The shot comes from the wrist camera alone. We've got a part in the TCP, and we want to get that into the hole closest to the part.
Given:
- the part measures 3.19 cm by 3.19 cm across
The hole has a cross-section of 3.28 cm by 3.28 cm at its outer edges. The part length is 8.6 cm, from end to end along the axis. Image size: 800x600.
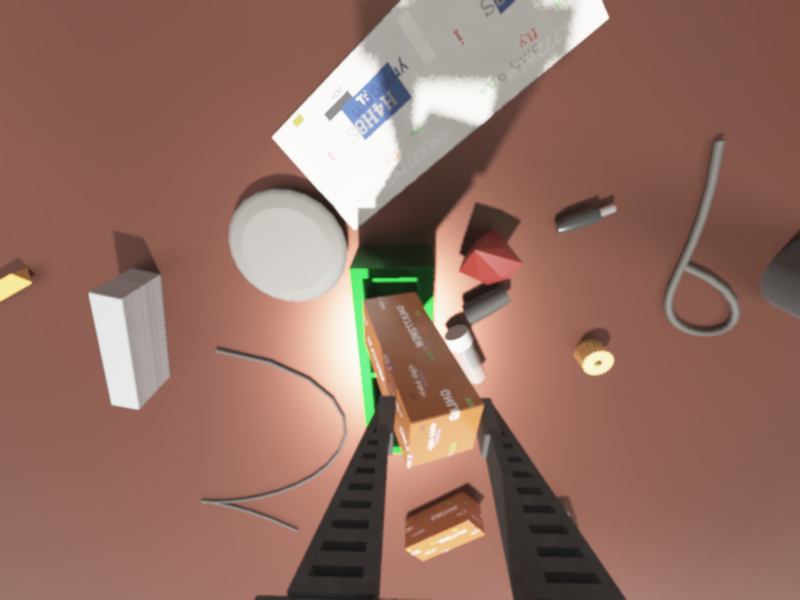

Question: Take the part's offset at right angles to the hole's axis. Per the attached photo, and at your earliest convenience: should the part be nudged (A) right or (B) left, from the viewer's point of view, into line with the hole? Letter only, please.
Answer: A

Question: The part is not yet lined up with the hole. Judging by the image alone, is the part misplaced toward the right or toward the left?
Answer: Toward the left

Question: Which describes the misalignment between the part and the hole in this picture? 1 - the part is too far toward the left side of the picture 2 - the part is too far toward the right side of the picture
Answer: 1

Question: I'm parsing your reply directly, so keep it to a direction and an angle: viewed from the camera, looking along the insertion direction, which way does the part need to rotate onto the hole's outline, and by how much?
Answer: counterclockwise 2°

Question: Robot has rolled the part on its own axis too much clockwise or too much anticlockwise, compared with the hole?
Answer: clockwise

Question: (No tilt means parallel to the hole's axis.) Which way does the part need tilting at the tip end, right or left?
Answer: Right

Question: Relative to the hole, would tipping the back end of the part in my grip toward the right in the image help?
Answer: No

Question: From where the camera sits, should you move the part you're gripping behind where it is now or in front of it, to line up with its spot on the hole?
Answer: In front

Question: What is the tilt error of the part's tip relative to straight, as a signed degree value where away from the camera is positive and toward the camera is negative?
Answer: -6°

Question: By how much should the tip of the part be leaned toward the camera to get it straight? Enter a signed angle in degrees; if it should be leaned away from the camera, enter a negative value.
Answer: -6°
